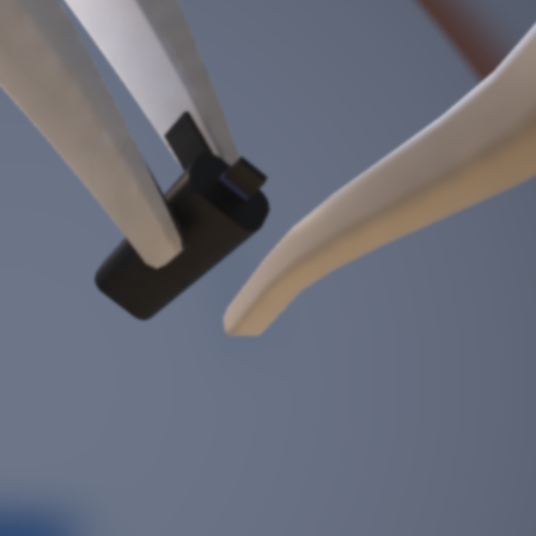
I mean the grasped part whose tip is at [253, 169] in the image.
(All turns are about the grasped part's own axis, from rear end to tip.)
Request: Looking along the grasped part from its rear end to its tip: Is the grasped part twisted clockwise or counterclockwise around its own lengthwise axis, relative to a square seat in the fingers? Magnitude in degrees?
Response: Clockwise, 30 degrees
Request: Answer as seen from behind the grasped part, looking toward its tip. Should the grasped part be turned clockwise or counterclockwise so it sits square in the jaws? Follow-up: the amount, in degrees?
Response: Counterclockwise, 30 degrees
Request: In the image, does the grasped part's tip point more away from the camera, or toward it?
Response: Toward
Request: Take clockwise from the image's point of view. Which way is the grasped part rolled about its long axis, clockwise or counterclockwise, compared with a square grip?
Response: Counterclockwise
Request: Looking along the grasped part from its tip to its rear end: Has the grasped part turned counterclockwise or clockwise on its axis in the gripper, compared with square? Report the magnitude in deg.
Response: Counterclockwise, 30 degrees
